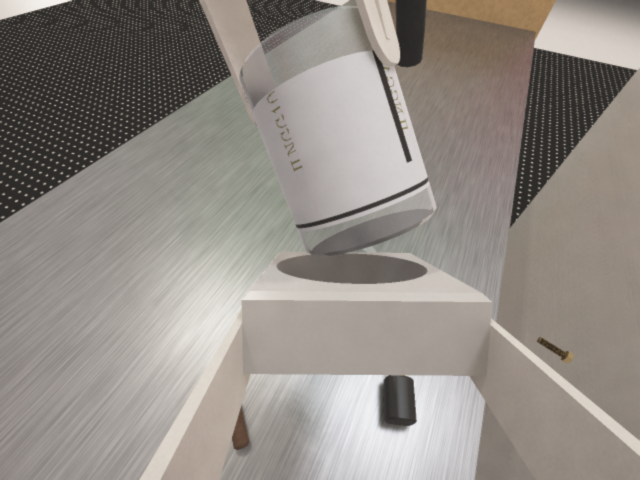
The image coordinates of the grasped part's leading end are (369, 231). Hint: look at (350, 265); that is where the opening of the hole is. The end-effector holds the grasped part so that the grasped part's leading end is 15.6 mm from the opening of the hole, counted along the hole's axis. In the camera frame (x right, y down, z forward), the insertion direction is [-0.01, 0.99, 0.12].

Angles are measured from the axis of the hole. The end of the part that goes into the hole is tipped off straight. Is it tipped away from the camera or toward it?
away

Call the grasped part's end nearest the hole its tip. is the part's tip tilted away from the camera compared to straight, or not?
yes

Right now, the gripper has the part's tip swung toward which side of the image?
Right

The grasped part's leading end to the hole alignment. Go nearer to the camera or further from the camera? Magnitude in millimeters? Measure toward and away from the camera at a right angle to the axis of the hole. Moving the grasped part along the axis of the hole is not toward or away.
Unclear from this view: probably between 7.0 mm nearer and 3.0 mm further. I'd look again from closer, or from another side.

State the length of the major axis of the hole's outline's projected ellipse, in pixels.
151

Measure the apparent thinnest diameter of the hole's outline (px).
30

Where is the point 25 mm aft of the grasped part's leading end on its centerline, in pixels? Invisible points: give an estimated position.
(351, 178)

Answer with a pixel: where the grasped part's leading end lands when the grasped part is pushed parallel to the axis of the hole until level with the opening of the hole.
(368, 265)

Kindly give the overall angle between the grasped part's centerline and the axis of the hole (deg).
21
